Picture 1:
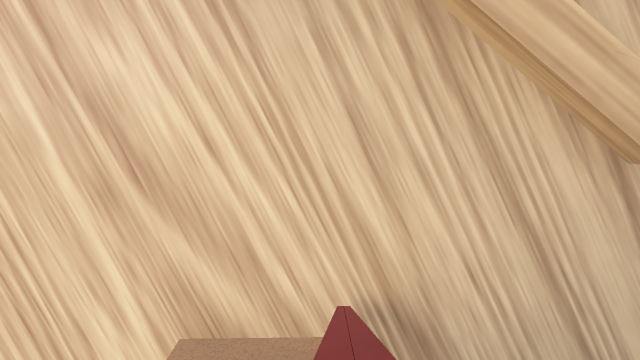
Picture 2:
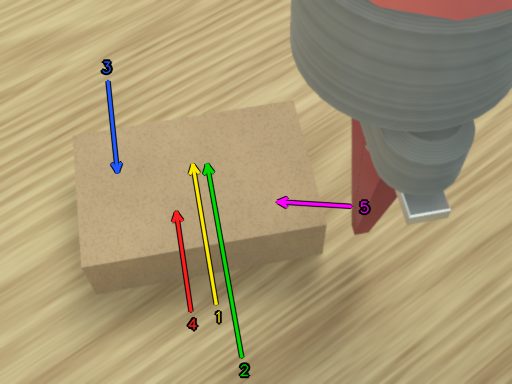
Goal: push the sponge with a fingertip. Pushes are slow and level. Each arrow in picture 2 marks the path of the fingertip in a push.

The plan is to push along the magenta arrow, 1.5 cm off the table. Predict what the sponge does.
It slides along with almost no turn.
